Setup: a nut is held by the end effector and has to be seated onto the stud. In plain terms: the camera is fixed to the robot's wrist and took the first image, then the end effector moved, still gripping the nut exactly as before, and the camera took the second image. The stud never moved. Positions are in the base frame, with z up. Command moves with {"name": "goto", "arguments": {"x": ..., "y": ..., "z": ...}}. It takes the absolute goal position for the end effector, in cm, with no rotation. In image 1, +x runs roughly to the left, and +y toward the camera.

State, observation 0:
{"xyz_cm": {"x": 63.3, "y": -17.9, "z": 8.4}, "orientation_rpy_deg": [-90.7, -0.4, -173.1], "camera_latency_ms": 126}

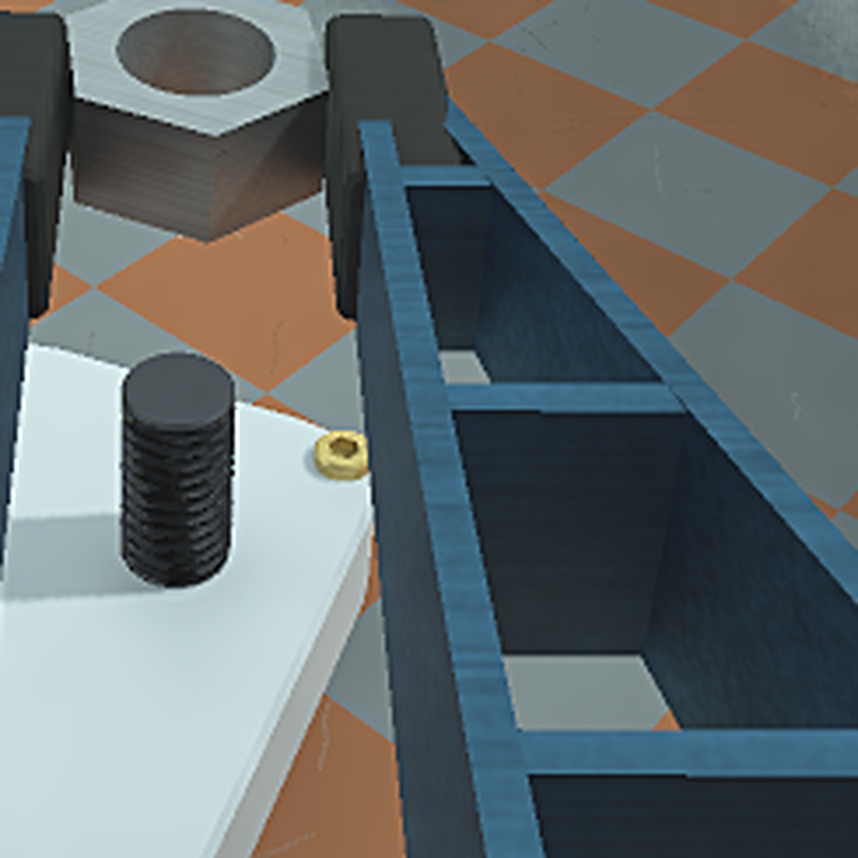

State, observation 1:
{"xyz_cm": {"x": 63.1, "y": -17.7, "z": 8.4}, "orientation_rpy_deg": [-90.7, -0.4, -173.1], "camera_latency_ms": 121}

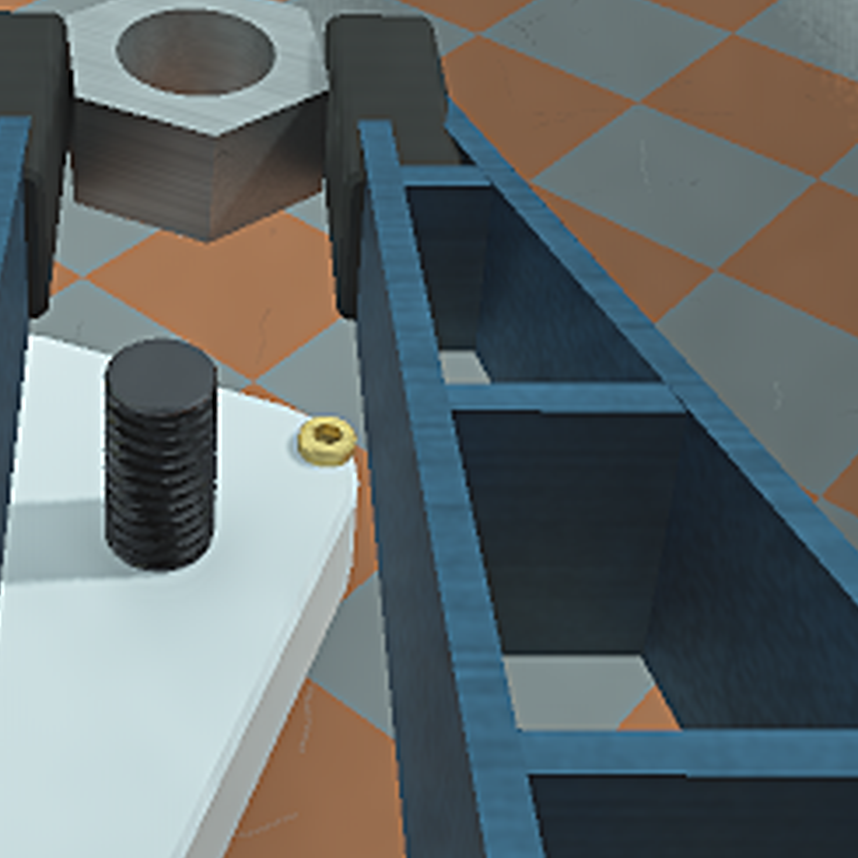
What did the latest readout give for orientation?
[-90.7, -0.4, -173.1]
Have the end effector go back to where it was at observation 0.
{"name": "goto", "arguments": {"x": 63.3, "y": -17.9, "z": 8.4}}
